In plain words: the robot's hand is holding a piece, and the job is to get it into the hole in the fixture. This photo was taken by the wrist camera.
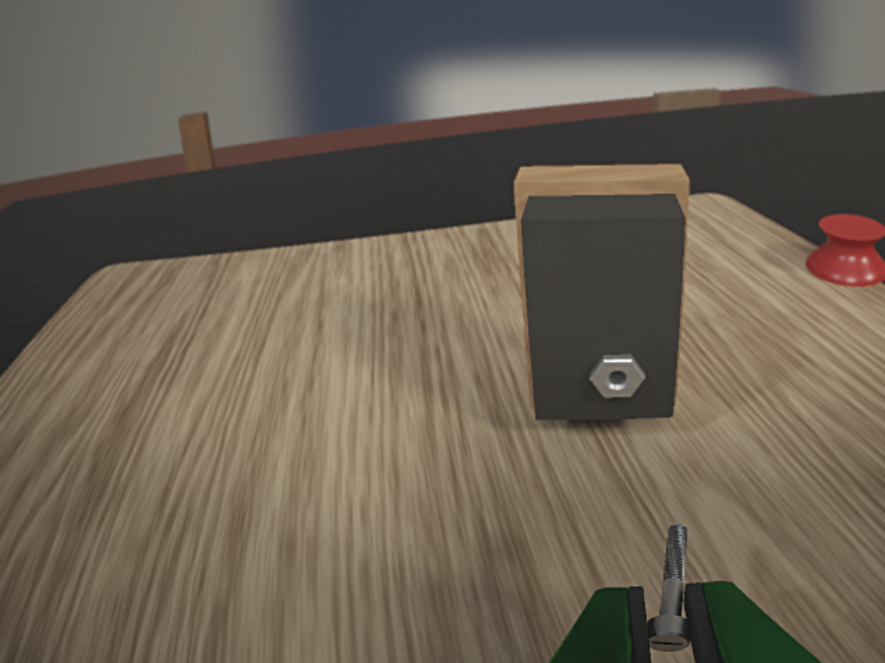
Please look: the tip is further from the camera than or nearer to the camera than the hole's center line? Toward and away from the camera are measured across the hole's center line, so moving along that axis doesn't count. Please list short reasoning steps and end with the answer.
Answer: Tip at (677, 529), hole at (617, 380)
Gap along the axis ≈ 43.6 mm
Pushed straight in, it lands at (653, 366)
Its miss has a component of 9.2 px nearer to the camera
Scale that way ≈ 3.72 px/mm
Offset = 9.2 / 3.72 = 2.5 mm
Final answer: nearer
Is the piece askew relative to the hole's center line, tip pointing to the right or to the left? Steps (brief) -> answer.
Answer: Tip at (677, 529)
20 mm back along its center line: (667, 640)
If it were straight, that would be at (693, 641)
The difference has a component of 25.9 px to the left
At about 8.05 px/mm, that's 25.9 / 8.05 = 3.2 mm
Its back end leans asin(3.2 / 20) = 9° that way, so its tip points to the right
Final answer: right
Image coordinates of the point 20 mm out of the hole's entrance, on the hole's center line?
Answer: (621, 443)
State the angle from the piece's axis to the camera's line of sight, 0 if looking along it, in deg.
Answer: 50°
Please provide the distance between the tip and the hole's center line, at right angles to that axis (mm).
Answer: 8.1 mm
